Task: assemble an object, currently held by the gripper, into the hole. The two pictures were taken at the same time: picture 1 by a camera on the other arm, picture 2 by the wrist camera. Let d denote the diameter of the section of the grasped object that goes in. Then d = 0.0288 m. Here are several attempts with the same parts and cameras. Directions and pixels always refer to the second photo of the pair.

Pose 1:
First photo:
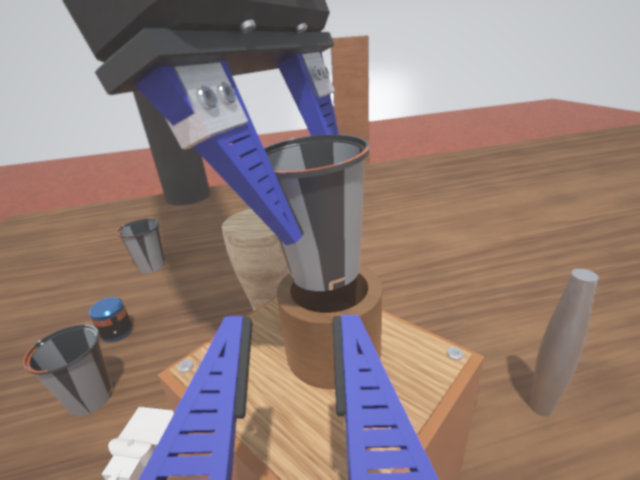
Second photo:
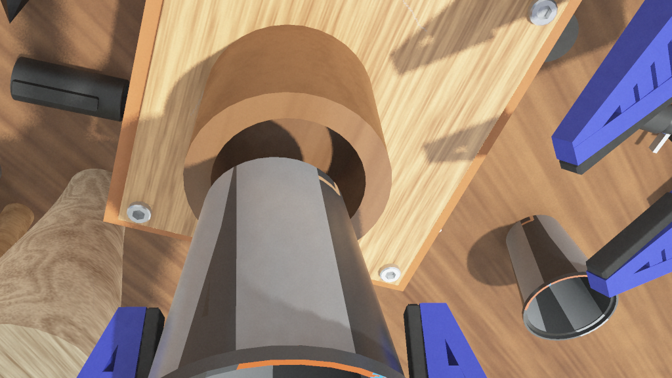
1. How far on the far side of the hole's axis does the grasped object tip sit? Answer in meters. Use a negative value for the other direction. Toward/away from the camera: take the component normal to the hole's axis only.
0.003

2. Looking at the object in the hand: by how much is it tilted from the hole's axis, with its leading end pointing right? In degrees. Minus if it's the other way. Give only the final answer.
-2

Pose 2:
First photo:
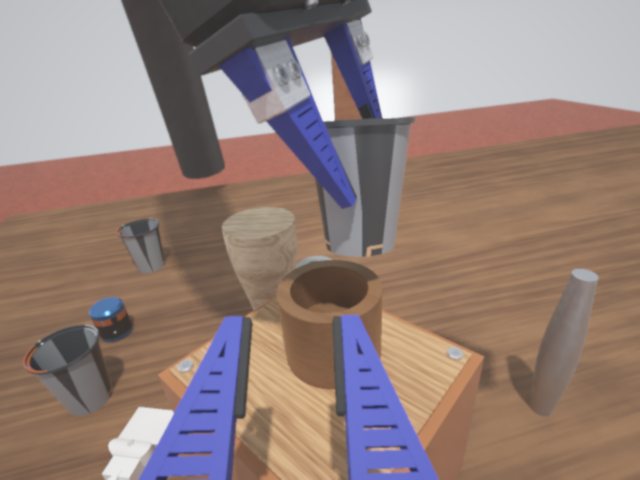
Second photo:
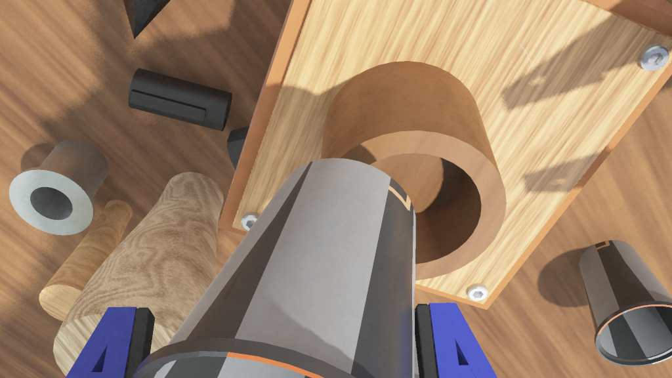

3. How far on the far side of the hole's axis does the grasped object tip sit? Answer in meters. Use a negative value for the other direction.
-0.010

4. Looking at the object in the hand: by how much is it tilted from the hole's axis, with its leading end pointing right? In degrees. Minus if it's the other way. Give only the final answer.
11
